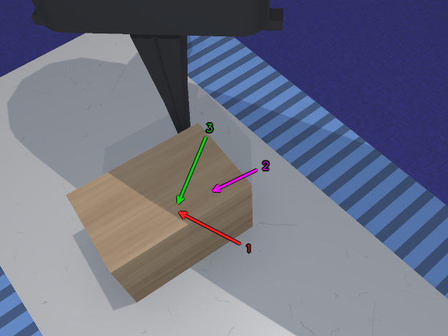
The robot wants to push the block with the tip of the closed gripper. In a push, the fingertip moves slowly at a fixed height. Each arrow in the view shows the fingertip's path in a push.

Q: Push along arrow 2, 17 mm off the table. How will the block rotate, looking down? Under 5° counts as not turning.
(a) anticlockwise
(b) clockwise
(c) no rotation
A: c
